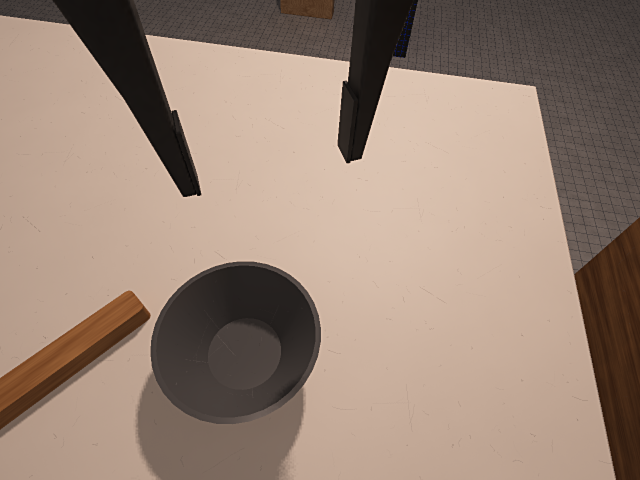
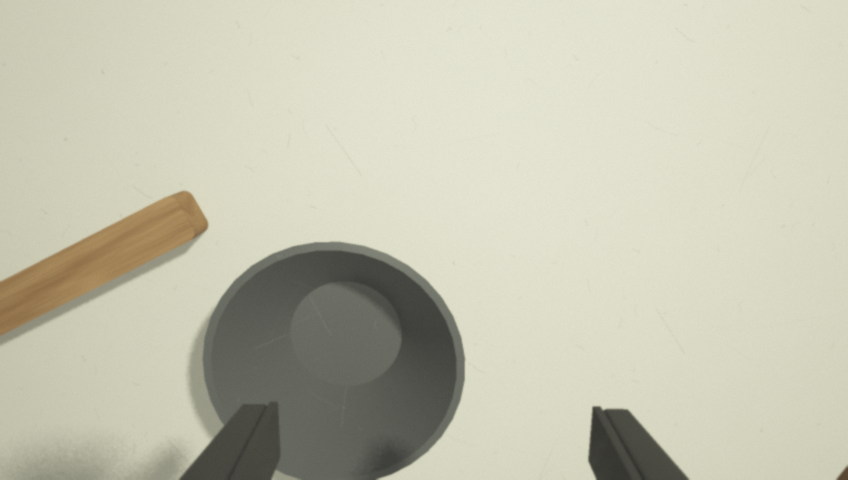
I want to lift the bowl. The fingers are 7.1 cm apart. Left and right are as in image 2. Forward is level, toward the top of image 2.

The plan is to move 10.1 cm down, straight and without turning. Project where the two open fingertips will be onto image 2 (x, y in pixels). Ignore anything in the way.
(341, 291) and (522, 293)

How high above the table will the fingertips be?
4.2 cm

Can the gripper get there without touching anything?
Yes.

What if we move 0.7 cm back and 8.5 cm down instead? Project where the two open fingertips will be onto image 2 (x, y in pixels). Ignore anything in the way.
(335, 324) and (528, 327)

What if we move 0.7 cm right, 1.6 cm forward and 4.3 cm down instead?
(336, 300) and (579, 303)

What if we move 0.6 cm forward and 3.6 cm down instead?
(308, 342) and (558, 345)

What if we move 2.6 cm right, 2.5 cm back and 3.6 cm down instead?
(400, 438) and (639, 442)
